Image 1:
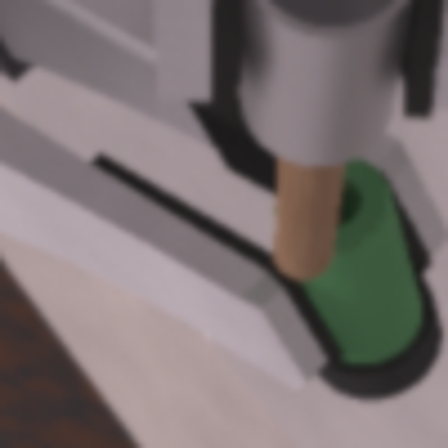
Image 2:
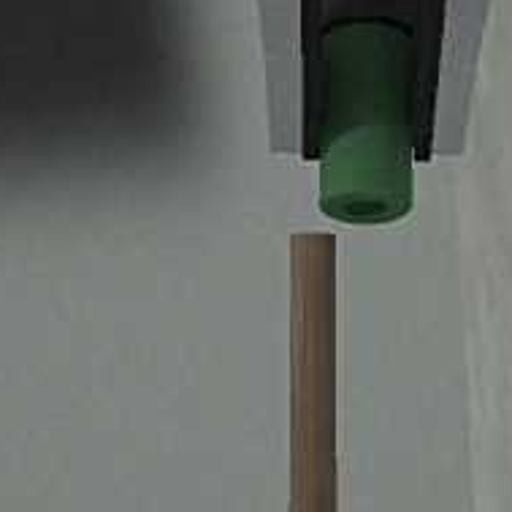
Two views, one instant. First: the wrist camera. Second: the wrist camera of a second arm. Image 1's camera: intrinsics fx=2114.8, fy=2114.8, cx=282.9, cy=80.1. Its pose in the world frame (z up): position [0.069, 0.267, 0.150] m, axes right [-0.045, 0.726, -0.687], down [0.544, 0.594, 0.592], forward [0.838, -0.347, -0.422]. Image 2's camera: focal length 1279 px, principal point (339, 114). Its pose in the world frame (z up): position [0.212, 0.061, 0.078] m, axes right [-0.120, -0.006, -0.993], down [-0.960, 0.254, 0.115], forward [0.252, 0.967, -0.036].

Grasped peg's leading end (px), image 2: (313, 234)

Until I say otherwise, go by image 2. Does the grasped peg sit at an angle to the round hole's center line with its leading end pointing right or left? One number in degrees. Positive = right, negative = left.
-0.6
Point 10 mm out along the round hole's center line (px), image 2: (366, 291)
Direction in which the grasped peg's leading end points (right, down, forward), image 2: [0.00, -0.98, 0.17]
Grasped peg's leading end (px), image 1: (303, 251)
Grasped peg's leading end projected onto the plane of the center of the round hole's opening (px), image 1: (307, 263)
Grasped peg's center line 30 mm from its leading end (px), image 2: (312, 499)
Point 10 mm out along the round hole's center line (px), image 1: (312, 143)
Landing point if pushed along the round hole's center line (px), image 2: (313, 217)
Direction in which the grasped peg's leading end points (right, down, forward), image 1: [-0.02, 0.42, 0.91]
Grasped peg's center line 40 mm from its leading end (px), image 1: (321, 61)
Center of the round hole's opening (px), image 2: (366, 208)

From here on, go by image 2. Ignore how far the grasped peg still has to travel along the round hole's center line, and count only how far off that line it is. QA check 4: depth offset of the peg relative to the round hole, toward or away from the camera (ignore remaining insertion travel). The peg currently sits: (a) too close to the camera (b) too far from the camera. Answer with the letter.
b

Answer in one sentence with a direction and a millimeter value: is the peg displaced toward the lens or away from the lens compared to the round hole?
It is displaced 2.8 mm away from the lens.
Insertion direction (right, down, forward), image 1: [0.19, 0.57, 0.80]

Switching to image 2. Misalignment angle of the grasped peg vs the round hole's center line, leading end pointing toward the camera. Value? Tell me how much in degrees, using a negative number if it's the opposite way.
16.0

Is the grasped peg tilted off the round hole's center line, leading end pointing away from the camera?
No
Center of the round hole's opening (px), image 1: (331, 202)
